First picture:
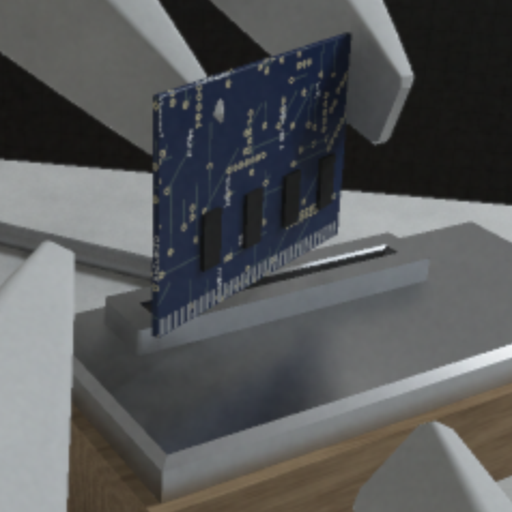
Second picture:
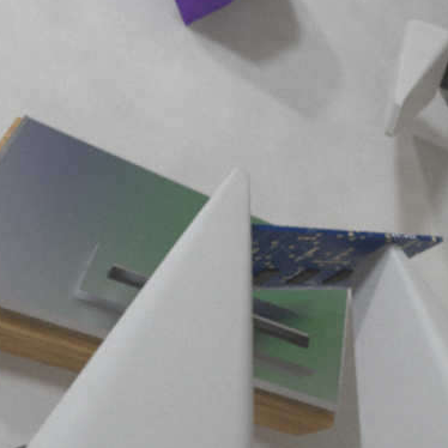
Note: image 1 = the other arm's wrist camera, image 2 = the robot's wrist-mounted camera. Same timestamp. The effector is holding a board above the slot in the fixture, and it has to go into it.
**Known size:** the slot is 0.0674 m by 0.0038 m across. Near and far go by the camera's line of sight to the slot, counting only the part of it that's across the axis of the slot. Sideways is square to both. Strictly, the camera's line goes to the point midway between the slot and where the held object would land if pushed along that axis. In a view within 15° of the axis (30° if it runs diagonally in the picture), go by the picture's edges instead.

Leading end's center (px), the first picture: x=254, y=280
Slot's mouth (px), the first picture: x=277, y=276
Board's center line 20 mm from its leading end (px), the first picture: x=257, y=194
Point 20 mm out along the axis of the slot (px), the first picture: x=284, y=195
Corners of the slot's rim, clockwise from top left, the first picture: x=142, y=303, x=385, y=246, x=395, y=252, x=151, y=311
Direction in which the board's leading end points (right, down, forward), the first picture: [-0.04, 0.92, 0.38]
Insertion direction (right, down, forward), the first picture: [-0.07, 0.92, 0.39]
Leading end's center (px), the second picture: x=267, y=288
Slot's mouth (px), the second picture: x=216, y=308
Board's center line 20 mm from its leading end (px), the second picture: x=299, y=268
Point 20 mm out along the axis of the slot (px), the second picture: x=244, y=287
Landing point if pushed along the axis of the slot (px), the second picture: x=259, y=294
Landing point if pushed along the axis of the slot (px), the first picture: x=252, y=305

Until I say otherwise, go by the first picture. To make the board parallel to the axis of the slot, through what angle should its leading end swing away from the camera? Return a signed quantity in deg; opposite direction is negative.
1

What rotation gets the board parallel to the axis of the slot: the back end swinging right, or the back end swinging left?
Right

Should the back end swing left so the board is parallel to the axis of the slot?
No

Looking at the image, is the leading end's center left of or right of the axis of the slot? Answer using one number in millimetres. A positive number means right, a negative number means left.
-5.0

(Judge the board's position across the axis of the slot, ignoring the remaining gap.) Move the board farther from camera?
Yes

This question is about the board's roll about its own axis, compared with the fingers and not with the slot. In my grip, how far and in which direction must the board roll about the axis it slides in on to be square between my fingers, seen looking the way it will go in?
21° clockwise

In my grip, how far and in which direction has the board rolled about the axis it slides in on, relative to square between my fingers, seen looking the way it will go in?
21° counterclockwise

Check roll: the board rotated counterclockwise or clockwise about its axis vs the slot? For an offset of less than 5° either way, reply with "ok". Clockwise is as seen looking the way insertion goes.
Counterclockwise

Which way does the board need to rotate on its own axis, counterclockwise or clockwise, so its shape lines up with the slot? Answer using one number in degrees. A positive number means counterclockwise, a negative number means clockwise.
-21

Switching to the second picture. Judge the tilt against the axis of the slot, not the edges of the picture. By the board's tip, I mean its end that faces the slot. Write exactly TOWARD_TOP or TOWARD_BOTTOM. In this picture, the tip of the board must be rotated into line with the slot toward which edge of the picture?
TOWARD_BOTTOM

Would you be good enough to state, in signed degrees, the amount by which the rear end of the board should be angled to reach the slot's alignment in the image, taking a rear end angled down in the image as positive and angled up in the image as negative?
-2°
